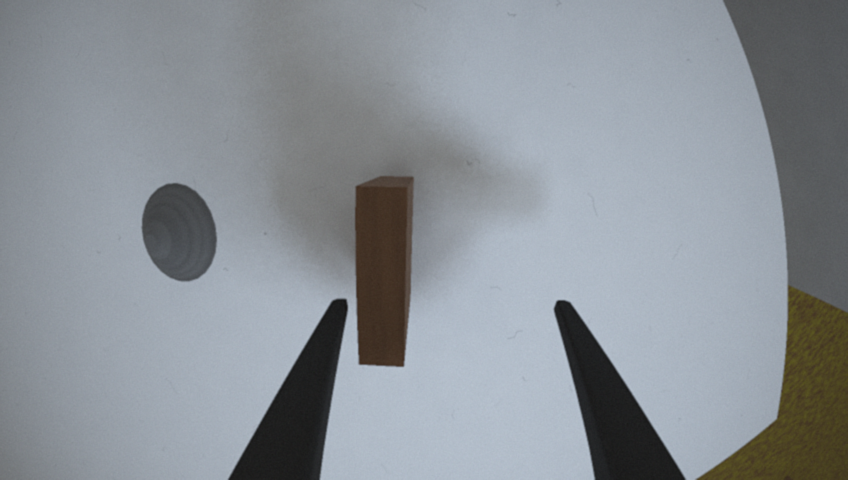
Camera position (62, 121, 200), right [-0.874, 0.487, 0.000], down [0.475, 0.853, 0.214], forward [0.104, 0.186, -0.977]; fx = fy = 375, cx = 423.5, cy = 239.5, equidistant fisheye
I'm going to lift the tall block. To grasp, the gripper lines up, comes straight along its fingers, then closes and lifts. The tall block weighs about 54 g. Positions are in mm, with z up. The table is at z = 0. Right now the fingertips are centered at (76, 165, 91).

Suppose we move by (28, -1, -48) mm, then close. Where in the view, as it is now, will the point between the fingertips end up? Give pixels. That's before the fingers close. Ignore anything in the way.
(388, 290)

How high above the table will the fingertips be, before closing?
43 mm

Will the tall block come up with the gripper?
Yes

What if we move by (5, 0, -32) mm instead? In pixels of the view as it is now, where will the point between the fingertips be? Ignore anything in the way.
(436, 280)

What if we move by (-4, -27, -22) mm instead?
(422, 214)
